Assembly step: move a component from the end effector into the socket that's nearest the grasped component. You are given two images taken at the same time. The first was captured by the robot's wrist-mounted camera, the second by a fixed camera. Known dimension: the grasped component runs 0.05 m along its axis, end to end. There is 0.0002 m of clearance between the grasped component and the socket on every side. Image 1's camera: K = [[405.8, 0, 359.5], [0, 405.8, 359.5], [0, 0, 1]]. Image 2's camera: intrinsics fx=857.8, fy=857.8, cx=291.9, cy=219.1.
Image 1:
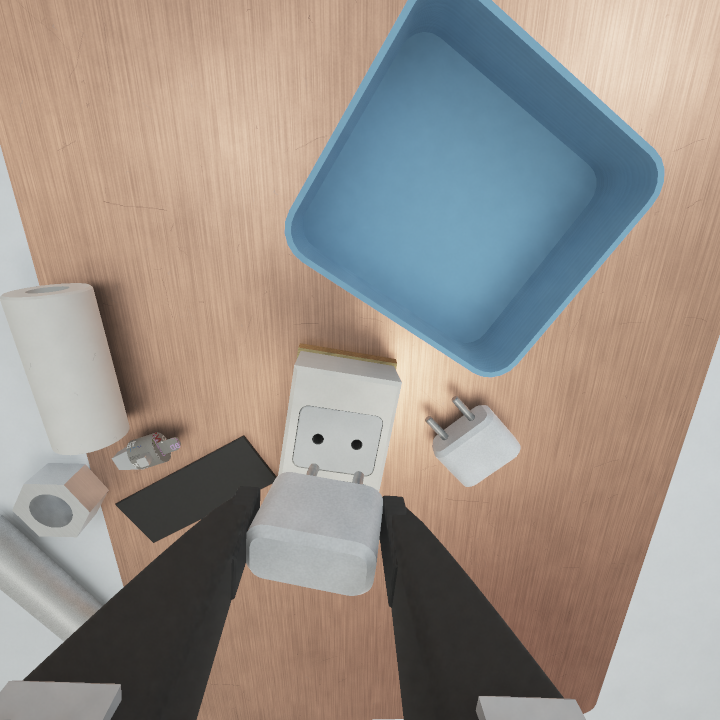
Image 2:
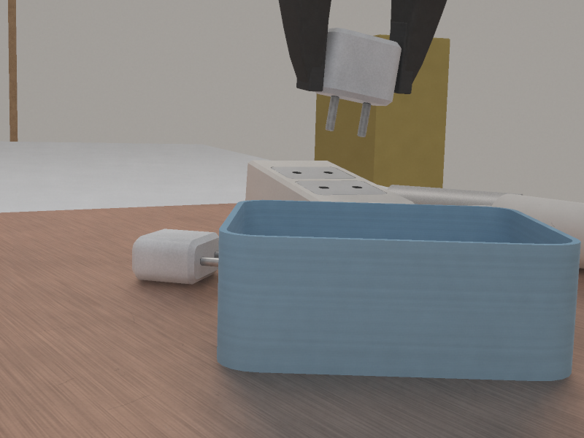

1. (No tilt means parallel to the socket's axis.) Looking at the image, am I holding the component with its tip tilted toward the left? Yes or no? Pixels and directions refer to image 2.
Yes
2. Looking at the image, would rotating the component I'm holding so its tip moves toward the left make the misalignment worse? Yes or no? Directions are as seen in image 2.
Yes
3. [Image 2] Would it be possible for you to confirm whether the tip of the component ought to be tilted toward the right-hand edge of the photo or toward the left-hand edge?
It ought to be tilted toward the right-hand edge.
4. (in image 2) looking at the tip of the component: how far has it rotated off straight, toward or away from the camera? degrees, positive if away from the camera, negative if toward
-11°
